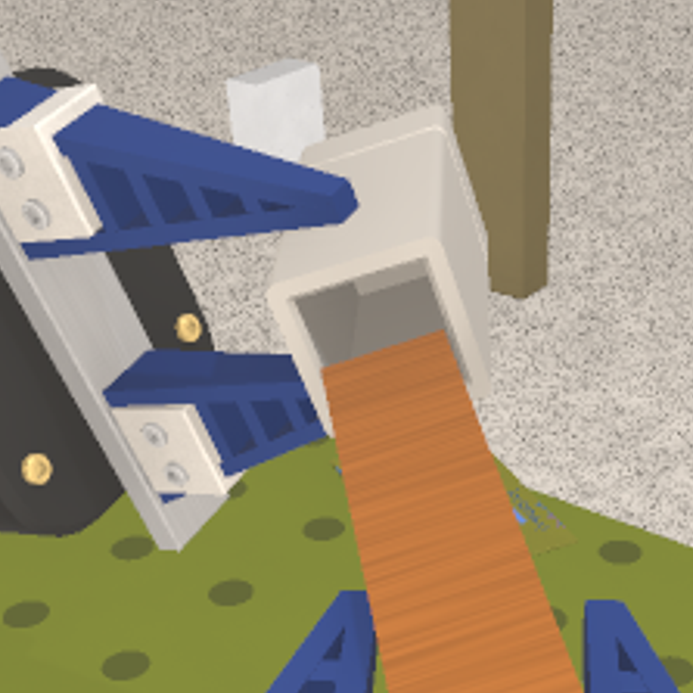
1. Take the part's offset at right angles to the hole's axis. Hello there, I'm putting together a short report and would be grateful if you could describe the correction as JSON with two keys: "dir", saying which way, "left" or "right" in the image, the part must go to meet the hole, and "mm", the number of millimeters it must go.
{"dir": "left", "mm": 3}
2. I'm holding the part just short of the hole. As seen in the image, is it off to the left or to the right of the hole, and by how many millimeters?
To the right, 3 mm
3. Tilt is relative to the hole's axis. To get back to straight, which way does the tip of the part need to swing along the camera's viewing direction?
Toward the camera
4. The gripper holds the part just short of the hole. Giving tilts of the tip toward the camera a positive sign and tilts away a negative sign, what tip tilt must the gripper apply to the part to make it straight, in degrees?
+3.2°
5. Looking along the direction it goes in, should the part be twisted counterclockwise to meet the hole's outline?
Yes.
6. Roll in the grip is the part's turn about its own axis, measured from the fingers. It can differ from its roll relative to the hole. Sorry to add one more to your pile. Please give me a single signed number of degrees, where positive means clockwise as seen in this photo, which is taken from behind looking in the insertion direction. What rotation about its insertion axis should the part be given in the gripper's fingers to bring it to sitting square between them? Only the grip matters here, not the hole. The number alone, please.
16.3
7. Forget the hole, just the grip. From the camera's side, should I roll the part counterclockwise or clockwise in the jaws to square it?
clockwise
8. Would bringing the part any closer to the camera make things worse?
No
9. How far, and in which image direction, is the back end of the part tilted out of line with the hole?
9.8° to the right
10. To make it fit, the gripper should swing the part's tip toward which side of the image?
Right
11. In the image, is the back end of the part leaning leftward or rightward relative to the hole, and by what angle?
Rightward, 9.8°
